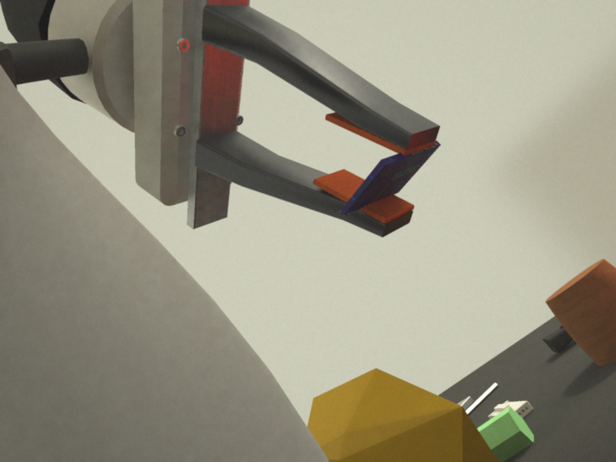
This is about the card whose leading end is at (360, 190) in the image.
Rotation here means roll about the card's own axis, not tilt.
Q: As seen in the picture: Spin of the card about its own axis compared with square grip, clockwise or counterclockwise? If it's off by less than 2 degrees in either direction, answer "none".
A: Clockwise
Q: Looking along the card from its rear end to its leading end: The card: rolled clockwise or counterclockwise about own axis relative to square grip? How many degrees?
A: Counterclockwise, 24 degrees
